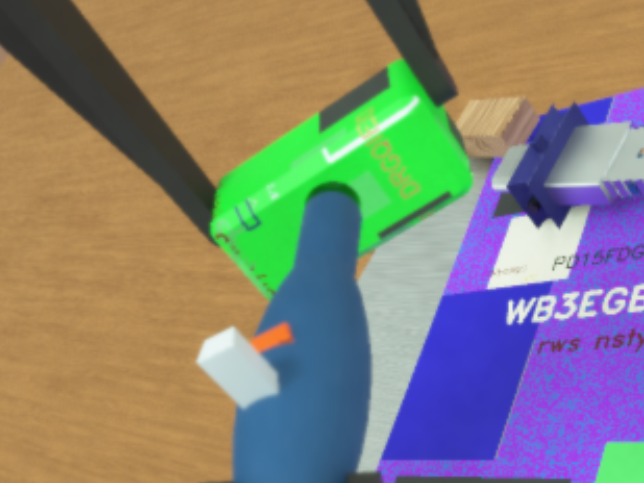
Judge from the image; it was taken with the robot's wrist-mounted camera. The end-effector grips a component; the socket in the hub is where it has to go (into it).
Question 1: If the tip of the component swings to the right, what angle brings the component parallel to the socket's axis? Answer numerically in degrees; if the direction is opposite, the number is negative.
-6.0
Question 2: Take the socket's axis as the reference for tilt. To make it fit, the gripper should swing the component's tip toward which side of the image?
Left
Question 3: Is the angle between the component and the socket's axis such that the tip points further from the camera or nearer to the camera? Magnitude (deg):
4.8 degrees nearer
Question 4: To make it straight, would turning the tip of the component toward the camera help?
No
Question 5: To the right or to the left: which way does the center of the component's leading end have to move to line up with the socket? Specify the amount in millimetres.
0 mm
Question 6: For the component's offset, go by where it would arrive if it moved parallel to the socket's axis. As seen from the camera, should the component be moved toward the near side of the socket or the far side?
far
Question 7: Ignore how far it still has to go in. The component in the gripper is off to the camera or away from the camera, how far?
To the camera, 5 mm.
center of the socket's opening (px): (332, 207)
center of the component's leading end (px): (333, 214)
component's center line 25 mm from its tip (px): (319, 300)
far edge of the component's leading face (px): (333, 236)
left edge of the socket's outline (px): (304, 208)
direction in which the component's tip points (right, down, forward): [0.09, -0.72, 0.69]
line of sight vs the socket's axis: 28.8 degrees
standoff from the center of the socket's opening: 11 mm
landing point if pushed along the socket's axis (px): (332, 185)
